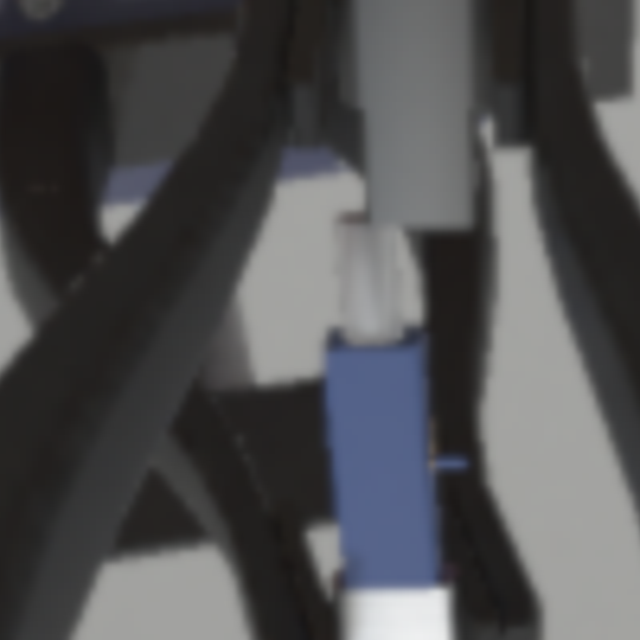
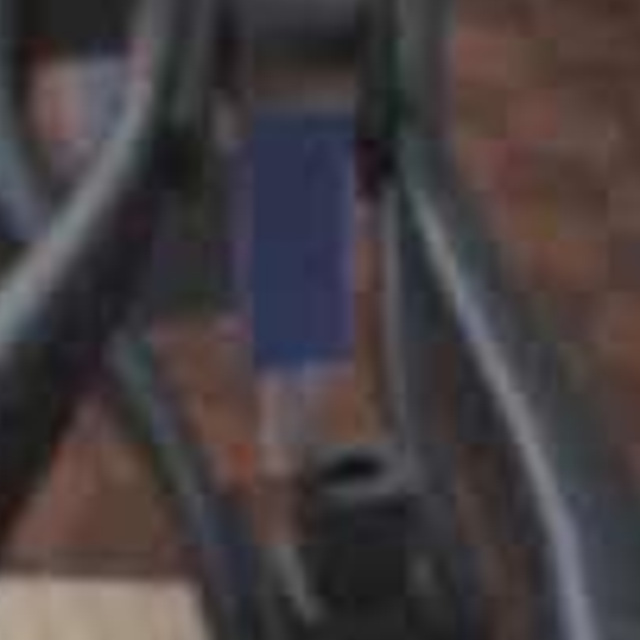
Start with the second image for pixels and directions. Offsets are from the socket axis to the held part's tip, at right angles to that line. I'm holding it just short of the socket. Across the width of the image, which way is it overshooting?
To the left.
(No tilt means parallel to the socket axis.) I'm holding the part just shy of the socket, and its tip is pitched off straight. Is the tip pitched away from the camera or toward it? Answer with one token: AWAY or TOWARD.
TOWARD
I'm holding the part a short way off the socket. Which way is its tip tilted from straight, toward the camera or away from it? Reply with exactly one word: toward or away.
toward
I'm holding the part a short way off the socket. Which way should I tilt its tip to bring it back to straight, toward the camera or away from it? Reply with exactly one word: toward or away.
away
